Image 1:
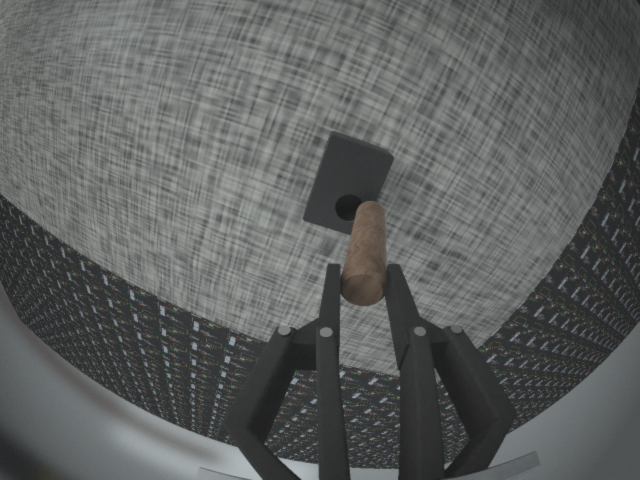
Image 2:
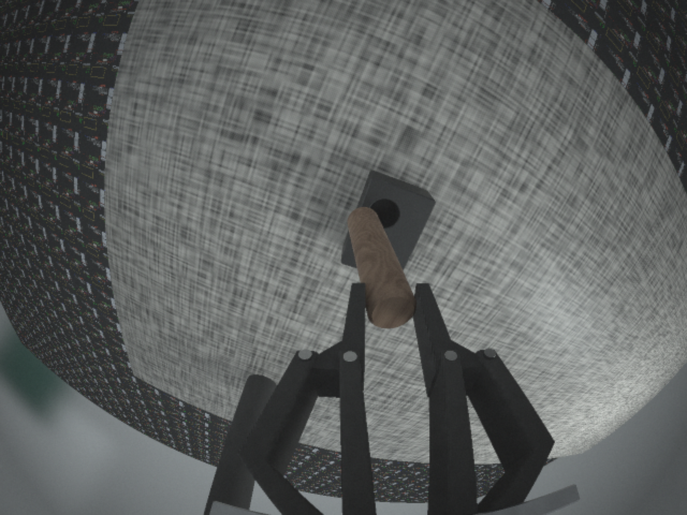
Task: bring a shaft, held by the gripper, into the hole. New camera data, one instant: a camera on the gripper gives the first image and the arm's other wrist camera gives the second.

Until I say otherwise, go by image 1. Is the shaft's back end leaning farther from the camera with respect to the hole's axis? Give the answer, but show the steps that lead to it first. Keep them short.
Tip at (370, 213)
50 mm back along its center line: (368, 240)
If it were straight, that would be at (378, 243)
The difference has a component of 4.3 px closer to the camera
At about 1.29 px/mm, that's 4.3 / 1.29 = 3.3 mm
Its back end leans asin(3.3 / 50) = 4° that way, so its tip points farther from the camera
Final answer: no

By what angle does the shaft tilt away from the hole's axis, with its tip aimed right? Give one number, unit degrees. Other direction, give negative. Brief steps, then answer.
Tip at (370, 213)
50 mm back along its center line: (368, 240)
If it were straight, that would be at (378, 243)
The difference has a component of 9.9 px left
At about 1.49 px/mm, that's 9.9 / 1.49 = 6.6 mm
Its back end leans asin(6.6 / 50) = 8° that way, so its tip points right
Final answer: +8
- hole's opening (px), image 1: (349, 208)
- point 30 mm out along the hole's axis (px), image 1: (350, 223)
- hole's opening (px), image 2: (384, 214)
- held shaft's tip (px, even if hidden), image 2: (362, 220)
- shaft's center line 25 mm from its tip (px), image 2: (367, 235)
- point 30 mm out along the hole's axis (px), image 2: (386, 229)
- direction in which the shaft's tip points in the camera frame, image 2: [-0.08, -0.52, 0.85]
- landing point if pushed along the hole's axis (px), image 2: (362, 214)
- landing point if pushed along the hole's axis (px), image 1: (369, 207)
